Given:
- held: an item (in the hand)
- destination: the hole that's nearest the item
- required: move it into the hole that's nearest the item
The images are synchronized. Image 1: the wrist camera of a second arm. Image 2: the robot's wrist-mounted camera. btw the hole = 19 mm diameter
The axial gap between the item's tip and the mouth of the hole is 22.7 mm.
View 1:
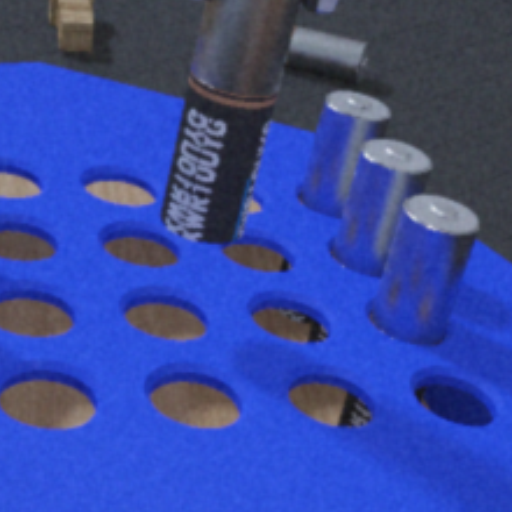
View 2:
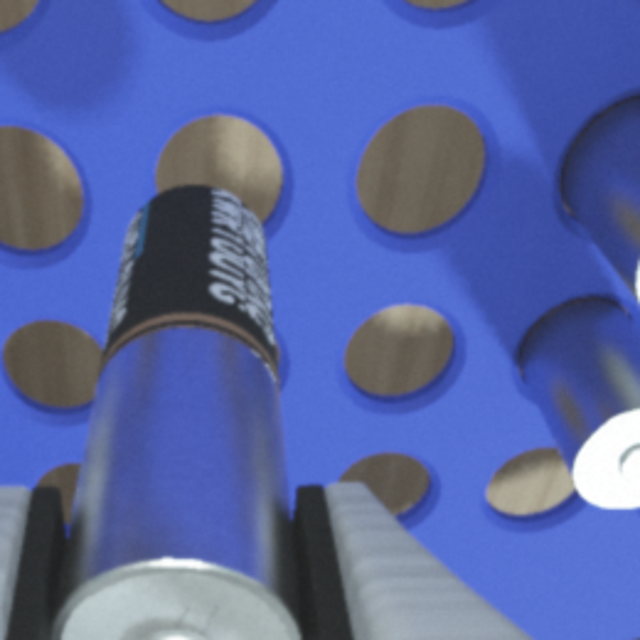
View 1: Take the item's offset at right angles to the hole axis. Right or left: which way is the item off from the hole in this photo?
It's off to the right.
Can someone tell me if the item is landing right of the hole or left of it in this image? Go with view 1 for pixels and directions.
It's landing right of it.
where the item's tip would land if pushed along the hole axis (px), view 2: (198, 189)
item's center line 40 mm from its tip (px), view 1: (241, 52)
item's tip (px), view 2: (195, 257)
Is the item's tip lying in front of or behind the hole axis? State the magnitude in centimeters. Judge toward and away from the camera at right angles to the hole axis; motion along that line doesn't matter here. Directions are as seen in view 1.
behind, 0.09 cm
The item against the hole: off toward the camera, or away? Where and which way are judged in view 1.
away
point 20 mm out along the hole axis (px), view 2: (218, 248)
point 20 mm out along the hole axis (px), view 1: (185, 233)
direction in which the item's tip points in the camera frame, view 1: [-0.25, 0.89, 0.39]
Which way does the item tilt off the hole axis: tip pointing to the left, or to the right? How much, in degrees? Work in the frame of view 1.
0 deg
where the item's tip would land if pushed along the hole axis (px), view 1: (181, 312)
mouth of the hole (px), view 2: (218, 189)
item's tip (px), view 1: (201, 223)
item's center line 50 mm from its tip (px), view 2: (182, 517)
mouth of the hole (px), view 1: (168, 311)
